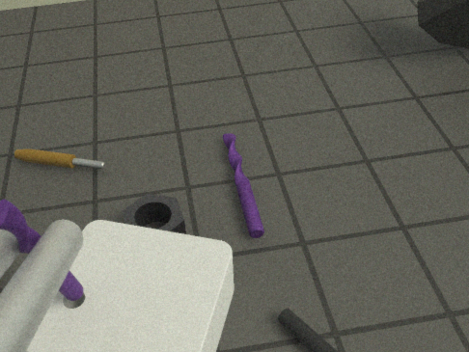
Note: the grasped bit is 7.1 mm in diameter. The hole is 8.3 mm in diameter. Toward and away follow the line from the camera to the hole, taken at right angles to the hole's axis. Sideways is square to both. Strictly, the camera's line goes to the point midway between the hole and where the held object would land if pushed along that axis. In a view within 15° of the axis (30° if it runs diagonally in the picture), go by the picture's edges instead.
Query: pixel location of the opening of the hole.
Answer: [74, 299]
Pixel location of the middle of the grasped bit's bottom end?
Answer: [74, 291]
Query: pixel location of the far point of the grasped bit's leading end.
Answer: [71, 285]
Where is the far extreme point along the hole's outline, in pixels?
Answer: [70, 291]
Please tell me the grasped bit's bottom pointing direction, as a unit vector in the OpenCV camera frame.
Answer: [0.00, 0.42, 0.91]
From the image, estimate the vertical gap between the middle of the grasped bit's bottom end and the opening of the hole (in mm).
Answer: 2.6
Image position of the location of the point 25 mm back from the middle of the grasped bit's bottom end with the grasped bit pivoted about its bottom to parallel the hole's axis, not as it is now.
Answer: [55, 248]
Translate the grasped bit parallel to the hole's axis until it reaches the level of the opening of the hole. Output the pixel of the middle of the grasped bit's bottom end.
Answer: [75, 295]
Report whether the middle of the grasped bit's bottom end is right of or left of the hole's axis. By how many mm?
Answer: 1.1 mm right
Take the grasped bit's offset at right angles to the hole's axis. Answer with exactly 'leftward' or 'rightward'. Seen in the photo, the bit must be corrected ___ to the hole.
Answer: leftward
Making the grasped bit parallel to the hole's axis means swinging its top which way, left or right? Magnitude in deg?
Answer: 7° right
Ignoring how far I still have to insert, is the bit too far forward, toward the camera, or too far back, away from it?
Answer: It's too far back.
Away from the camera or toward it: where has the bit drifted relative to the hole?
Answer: Away from it
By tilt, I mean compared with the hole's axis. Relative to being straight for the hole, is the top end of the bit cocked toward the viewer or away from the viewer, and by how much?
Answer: Toward the viewer, 19°
